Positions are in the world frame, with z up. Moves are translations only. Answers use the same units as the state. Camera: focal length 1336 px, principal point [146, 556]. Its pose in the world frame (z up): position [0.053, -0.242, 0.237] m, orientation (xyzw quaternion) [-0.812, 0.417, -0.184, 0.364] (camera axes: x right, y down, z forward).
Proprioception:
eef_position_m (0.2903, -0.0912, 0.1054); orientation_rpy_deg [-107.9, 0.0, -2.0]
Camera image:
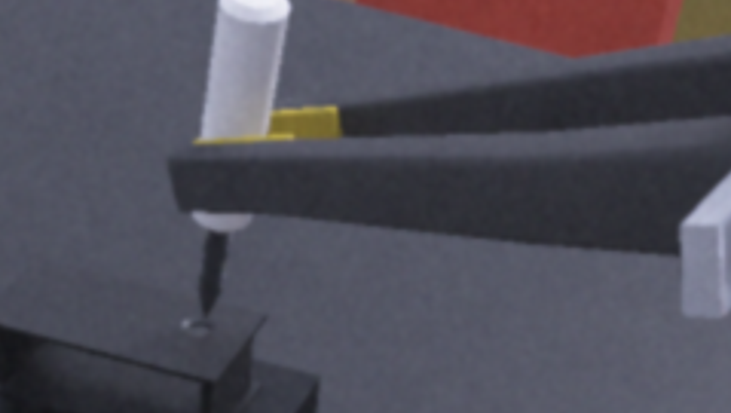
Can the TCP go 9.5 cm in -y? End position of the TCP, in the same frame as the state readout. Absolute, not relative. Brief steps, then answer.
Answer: Now at (0.2903, -0.0912, 0.1054)
Move by (0.0000, -0.0950, 0.0000)
x: 0.2903 + 0.0000 = 0.2903
y: -0.0912 - 0.0950 = -0.1862
z: 0.1054 + 0.0000 = 0.1054
Answer: (0.2903, -0.1862, 0.1054)
